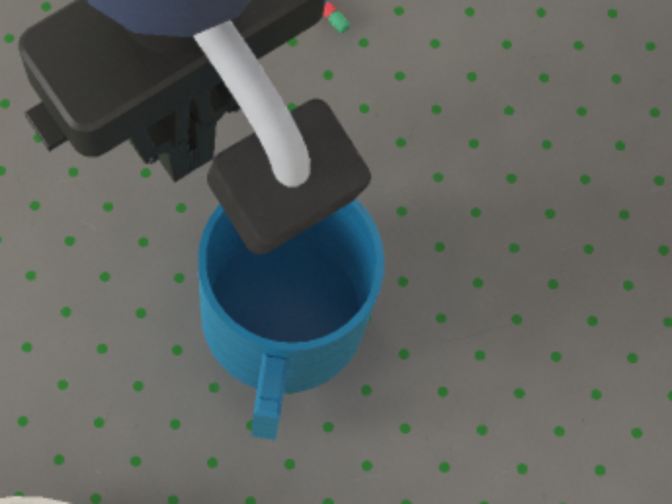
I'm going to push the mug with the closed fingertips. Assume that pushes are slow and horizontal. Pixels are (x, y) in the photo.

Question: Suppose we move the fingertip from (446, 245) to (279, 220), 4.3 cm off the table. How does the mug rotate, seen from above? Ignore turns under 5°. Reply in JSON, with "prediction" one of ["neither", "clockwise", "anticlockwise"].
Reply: {"prediction": "anticlockwise"}
